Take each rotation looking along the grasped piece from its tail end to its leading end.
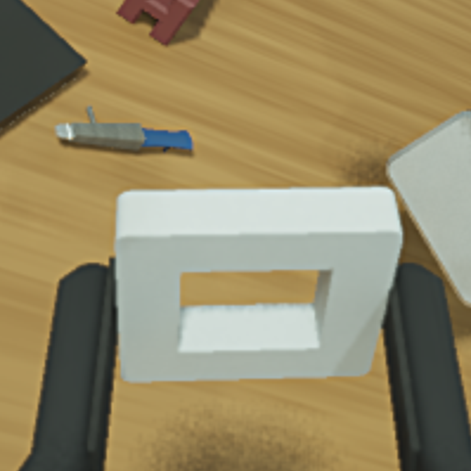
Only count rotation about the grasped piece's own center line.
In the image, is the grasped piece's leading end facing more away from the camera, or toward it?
away
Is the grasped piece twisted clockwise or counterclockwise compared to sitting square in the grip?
clockwise
